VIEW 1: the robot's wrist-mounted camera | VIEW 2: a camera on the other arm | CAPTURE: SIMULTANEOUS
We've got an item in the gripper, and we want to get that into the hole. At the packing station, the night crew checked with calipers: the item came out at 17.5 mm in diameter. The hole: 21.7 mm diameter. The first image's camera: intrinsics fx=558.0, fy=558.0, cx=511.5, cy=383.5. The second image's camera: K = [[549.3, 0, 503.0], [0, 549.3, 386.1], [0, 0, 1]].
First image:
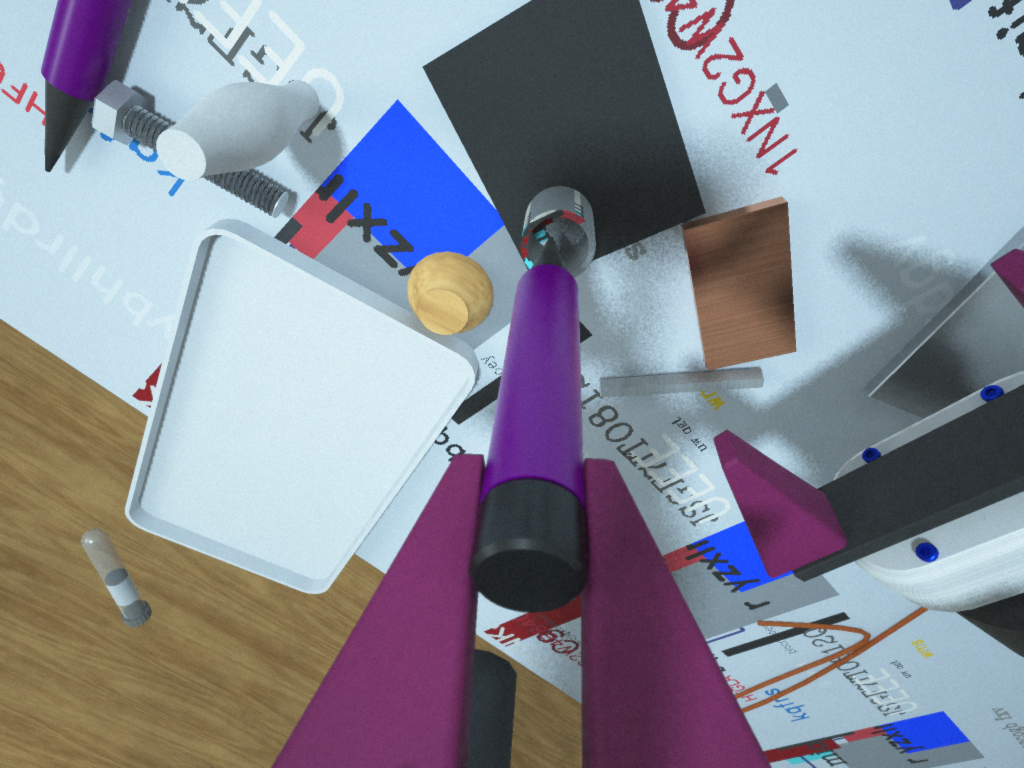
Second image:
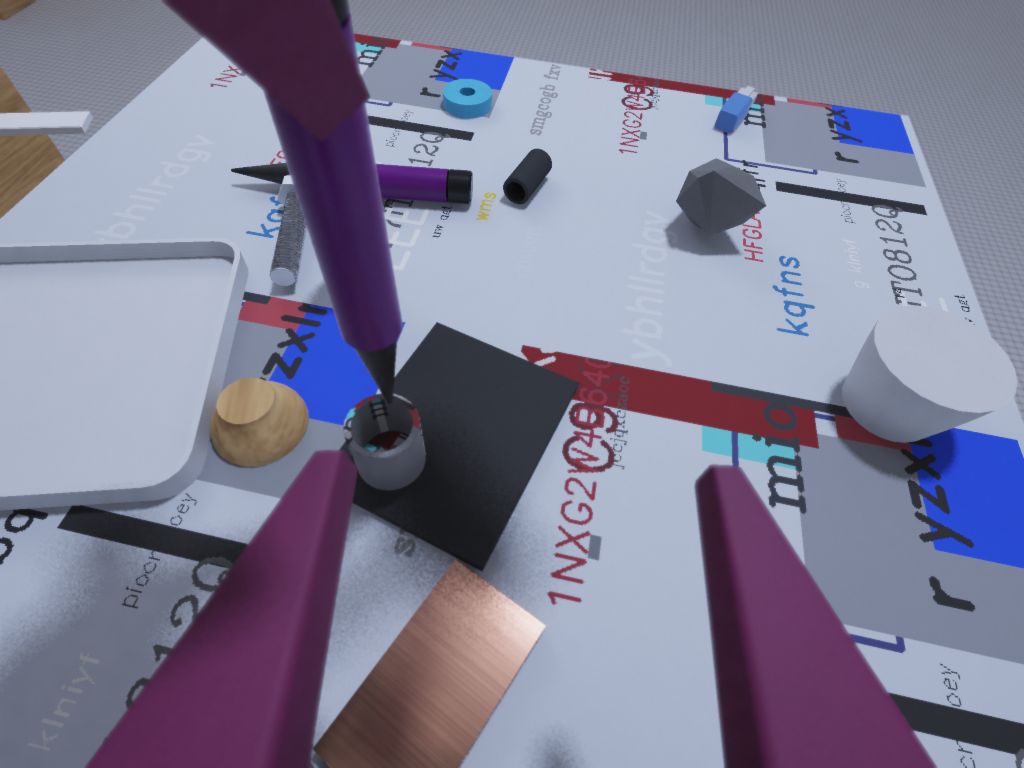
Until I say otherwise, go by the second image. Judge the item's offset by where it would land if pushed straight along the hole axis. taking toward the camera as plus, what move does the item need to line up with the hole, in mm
+4.0 mm
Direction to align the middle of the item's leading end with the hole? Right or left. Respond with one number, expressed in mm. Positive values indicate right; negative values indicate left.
-4.6
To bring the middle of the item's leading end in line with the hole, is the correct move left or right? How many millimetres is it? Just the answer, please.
Left, 4.6 mm
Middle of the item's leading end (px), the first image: [551, 239]
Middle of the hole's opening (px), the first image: [557, 247]
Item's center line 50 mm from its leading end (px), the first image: [546, 310]
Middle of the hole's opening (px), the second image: [381, 424]
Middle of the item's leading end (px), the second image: [389, 401]
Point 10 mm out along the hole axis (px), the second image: [377, 409]
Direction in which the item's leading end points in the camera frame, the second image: [-0.04, 0.56, 0.83]
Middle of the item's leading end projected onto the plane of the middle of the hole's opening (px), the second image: [392, 411]
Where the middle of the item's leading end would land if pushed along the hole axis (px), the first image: [551, 231]
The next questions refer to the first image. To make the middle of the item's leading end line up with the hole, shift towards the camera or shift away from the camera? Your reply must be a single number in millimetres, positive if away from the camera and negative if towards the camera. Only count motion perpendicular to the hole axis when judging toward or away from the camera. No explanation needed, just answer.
5.6
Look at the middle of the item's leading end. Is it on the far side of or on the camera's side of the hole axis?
Camera's side
